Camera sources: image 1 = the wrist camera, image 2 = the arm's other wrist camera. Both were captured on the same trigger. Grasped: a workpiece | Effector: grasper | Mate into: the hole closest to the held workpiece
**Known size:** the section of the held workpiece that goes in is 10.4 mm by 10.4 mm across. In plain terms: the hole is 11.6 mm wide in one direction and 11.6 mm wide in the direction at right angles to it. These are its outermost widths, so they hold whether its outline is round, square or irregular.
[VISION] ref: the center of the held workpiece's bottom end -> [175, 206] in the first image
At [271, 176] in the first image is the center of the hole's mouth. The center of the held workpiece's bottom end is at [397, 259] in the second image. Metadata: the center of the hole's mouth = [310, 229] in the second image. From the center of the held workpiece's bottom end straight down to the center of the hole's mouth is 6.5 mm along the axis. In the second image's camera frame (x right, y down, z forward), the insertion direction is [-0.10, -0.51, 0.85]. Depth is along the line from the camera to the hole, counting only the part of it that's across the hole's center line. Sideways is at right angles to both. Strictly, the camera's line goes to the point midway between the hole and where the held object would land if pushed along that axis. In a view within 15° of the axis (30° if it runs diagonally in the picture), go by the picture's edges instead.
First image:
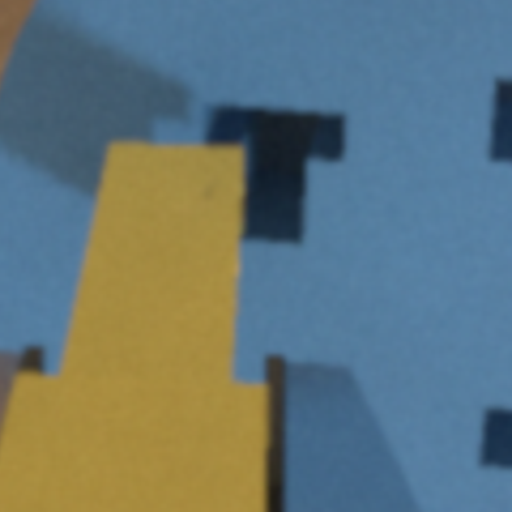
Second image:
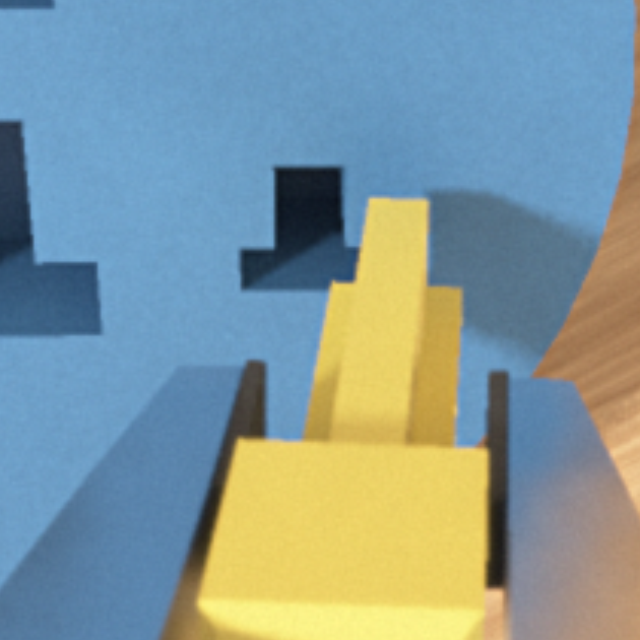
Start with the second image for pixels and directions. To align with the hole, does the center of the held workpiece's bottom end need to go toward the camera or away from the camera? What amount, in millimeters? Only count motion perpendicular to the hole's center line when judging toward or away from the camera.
0 mm

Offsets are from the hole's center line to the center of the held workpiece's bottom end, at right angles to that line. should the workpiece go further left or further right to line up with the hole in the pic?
further left

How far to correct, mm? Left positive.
7 mm

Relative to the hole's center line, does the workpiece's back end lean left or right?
Left

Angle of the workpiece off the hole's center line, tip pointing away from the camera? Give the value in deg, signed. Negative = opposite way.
4
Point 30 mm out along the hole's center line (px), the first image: [219, 327]
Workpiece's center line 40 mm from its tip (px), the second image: [362, 547]
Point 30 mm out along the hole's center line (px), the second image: [317, 438]
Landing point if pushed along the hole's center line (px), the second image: [393, 220]
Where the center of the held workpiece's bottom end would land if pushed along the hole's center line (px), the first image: [188, 178]
